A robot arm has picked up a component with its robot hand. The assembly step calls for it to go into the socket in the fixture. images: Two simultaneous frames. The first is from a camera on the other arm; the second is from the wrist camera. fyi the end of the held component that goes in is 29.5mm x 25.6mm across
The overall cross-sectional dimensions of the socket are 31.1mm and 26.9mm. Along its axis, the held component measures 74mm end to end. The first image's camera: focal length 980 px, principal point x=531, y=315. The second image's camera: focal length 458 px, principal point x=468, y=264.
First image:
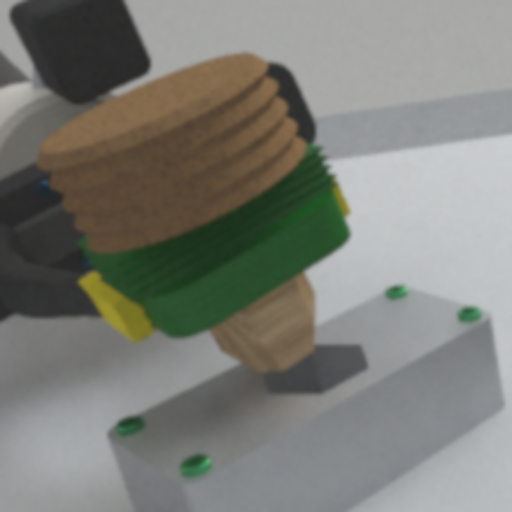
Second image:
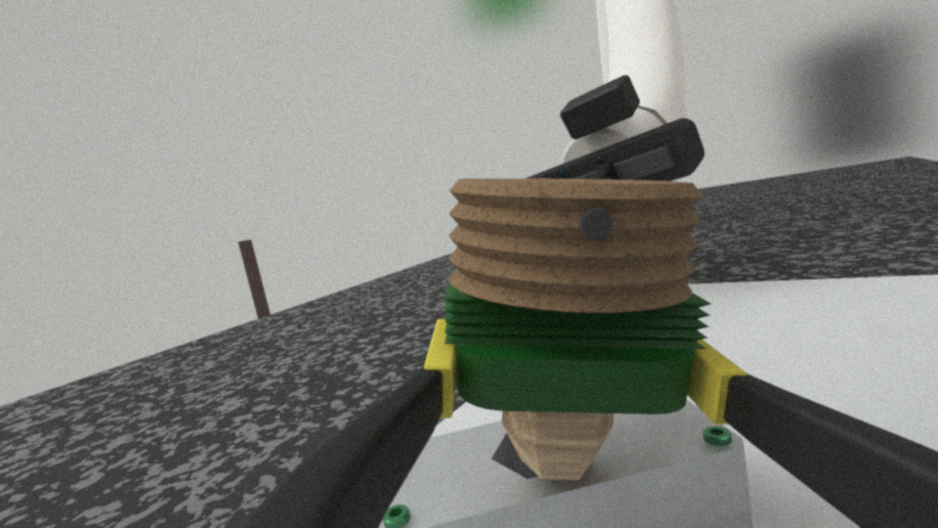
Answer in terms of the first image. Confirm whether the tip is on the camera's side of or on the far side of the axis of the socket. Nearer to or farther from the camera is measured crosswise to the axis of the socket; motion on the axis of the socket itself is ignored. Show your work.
The first image: tip at x=286, y=353, socket at x=315, y=368
The second image: tip at x=555, y=459, socket at x=542, y=446
Let g be the gap along the axis, d the offset away from the first image's camera, and s the offset to the right in the first image
s ≈ -6.2 mm
In the first image it looks 5.9 mm out along the axis: 0.9 g + 0.44 d + 0.01 s = 5.9
In the second image it looks -3.8 mm out along the axis: 0.86 g - 0.48 d + 0.16 s = -3.8
Solving: g = 2.0 mm, d = 9.4 mm
Final answer: Far side
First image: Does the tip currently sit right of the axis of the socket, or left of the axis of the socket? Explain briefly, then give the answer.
Tip at x=286, y=353, socket at x=315, y=368
Gap along the axis ≈ 2.0 mm
Pushed straight in, it lands at x=288, y=359
Its miss has a component of 23.7 px left
Scale that way ≈ 3.82 px/mm
Offset = 23.7 / 3.82 = 6.2 mm
Final answer: Left
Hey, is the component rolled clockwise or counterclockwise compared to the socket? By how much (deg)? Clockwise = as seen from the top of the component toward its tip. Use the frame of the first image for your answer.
Clockwise, 8 deg
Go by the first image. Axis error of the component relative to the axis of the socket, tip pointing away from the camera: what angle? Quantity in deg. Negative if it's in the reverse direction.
1
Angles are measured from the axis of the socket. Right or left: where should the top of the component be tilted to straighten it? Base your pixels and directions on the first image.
right
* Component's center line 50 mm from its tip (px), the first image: x=199, y=191
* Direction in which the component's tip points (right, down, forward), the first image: [0.31, 0.82, 0.48]
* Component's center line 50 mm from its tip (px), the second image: x=565, y=280
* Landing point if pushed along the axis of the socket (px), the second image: x=556, y=466
